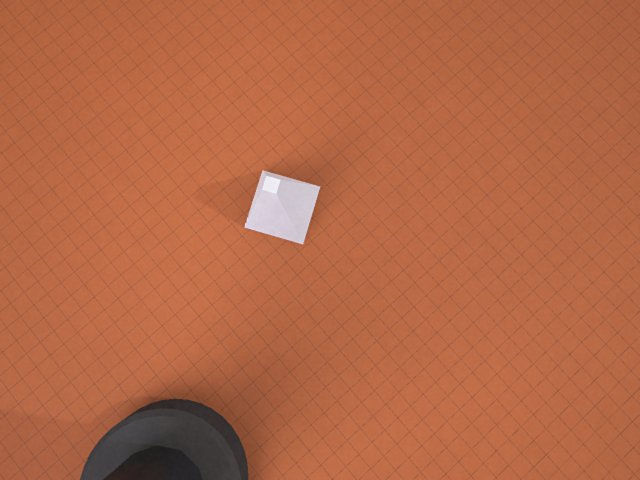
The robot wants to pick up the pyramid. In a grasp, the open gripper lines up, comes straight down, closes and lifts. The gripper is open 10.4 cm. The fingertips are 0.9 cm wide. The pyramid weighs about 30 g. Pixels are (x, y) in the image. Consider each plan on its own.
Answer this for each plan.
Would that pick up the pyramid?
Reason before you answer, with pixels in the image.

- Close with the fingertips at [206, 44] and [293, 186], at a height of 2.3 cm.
Way in: a finger hits the pyramid at [284, 180].
Answer: No.

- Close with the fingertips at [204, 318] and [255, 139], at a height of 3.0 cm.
Way in: clear.
Between the pads: nothing. They close 0.5 cm to the side of it.
Answer: No.
